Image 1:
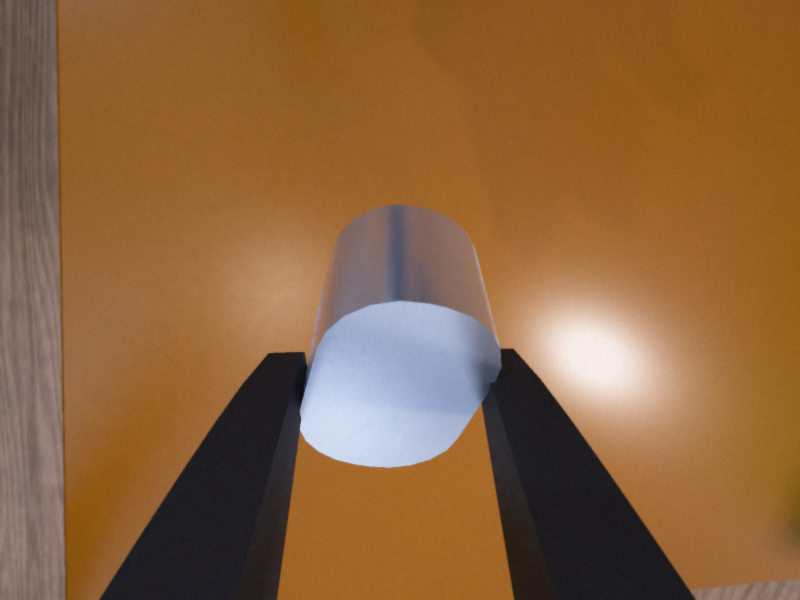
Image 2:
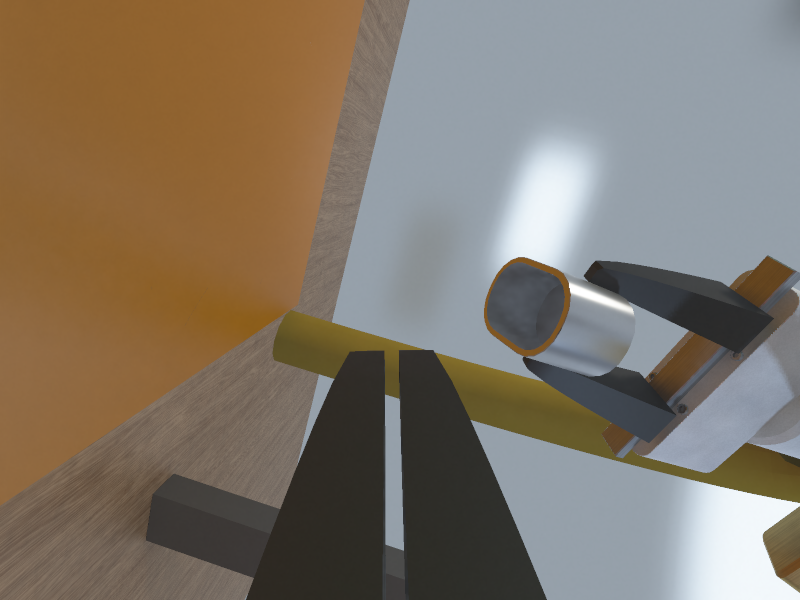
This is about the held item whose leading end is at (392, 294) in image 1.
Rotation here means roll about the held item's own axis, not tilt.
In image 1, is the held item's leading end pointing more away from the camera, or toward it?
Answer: away
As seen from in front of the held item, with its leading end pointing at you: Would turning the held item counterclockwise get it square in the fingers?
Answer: no
